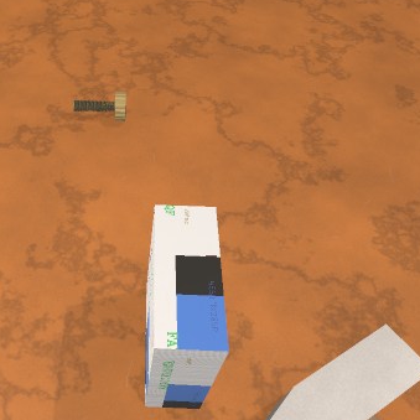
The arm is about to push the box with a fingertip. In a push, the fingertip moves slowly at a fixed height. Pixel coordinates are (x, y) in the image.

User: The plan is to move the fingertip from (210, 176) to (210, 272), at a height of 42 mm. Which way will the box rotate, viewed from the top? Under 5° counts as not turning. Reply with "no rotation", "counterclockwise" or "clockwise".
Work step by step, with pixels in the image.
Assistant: In the image, it goes mostly down.
The center of mass is at (178, 312). Projected to the push's height, it's at (180, 303).
The push's line passes right of the center of mass.
Pushing down, right of the center of mass, turns it clockwise.
Answer: clockwise
